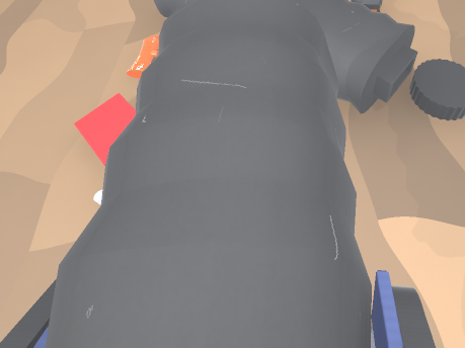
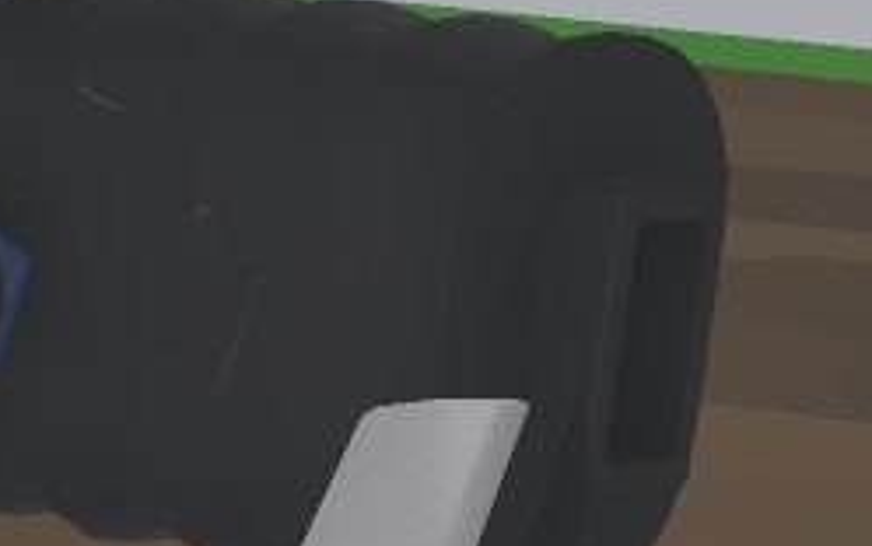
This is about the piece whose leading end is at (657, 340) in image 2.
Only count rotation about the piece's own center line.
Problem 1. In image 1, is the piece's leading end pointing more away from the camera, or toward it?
Away
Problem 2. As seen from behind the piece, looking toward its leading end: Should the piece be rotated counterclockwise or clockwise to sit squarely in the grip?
Clockwise
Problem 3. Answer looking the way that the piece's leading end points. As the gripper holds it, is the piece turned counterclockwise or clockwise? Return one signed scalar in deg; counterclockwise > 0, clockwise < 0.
13
